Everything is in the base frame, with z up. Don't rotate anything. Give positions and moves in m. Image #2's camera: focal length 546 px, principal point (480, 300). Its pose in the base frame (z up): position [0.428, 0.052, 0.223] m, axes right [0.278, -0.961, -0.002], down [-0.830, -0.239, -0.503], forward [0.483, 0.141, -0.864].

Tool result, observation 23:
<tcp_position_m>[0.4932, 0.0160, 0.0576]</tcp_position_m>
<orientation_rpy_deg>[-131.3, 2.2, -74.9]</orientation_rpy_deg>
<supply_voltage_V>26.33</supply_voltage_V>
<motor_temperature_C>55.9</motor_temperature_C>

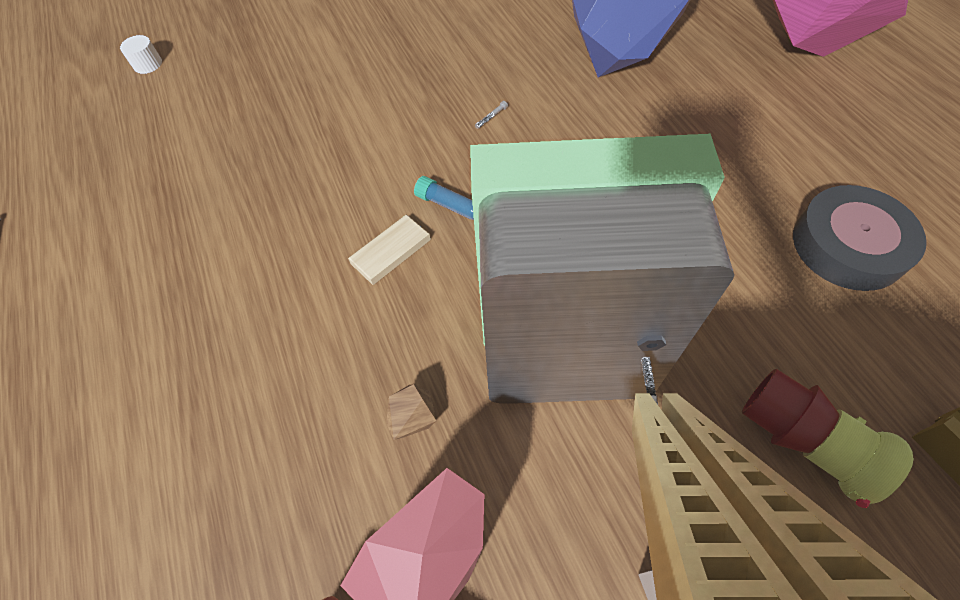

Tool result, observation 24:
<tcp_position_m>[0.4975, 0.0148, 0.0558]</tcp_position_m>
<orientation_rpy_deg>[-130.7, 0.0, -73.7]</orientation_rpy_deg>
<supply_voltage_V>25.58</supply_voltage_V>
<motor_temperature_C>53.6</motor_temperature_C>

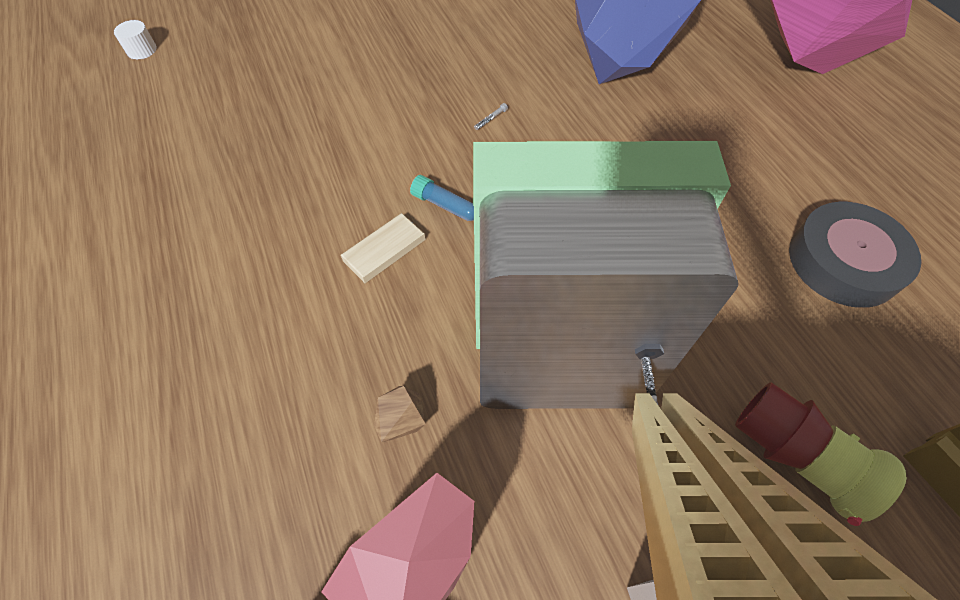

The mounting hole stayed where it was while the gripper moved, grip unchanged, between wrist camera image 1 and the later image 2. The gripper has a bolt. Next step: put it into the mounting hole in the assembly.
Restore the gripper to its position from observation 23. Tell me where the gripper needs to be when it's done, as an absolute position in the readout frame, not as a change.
[0.4932, 0.0160, 0.0576]
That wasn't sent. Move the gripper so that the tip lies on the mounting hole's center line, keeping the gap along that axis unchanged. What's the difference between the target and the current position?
[0.0002, -0.0005, 0.0034]
